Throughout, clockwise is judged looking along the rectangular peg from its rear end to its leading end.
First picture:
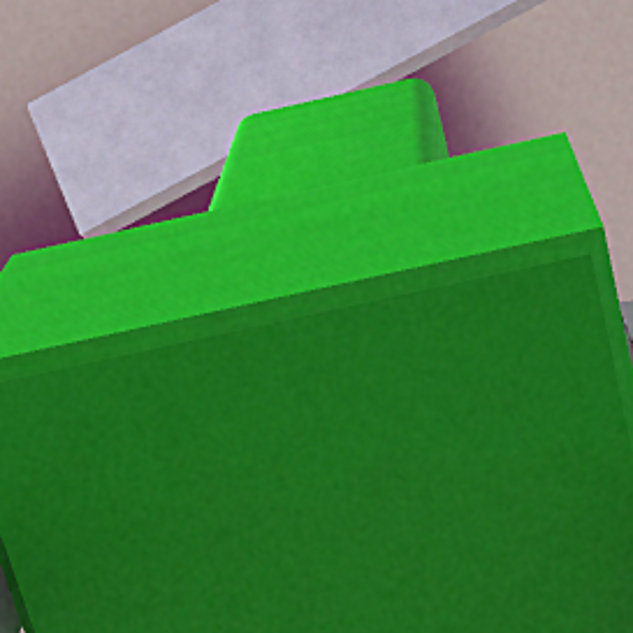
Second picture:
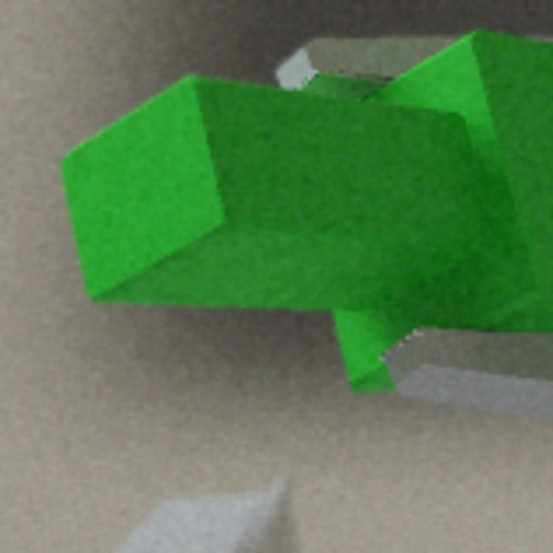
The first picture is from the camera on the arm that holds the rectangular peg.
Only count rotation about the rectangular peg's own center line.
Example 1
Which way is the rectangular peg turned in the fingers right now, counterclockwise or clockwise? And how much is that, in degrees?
8.7 degrees counterclockwise
